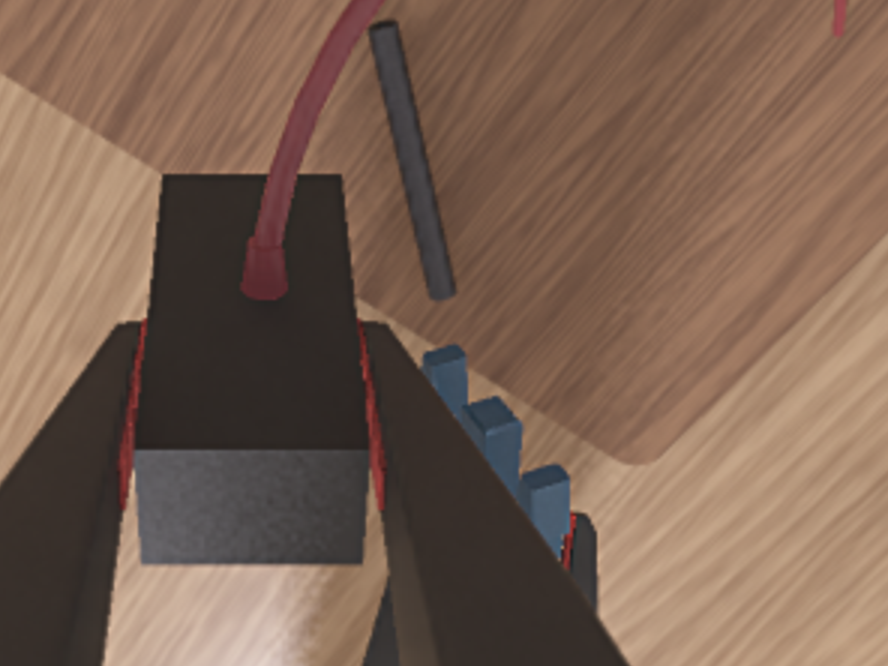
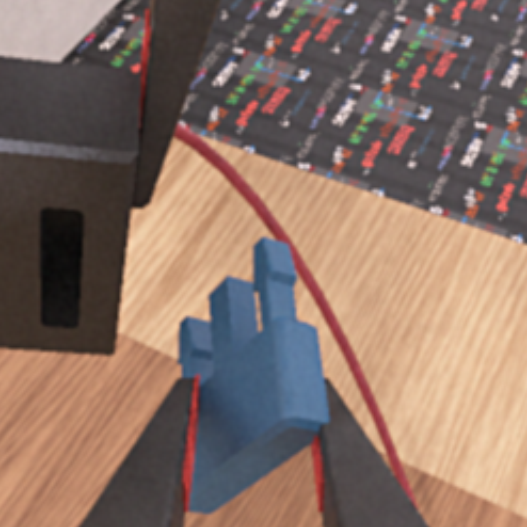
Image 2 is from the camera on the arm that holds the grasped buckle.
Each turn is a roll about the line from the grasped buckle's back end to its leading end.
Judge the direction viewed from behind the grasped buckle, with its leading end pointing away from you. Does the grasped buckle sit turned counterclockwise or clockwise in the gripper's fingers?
Clockwise
